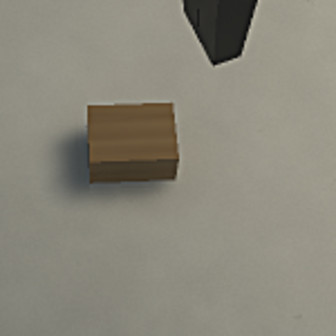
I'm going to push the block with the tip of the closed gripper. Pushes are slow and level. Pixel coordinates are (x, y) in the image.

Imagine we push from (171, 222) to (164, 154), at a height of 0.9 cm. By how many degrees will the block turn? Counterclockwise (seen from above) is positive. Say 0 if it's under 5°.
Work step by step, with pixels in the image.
In the image, it goes mostly up.
The center of mass is at (131, 142).
The push's line passes right of the center of mass.
Pushing up, right of the center of mass, turns it counterclockwise.
Answer: 33
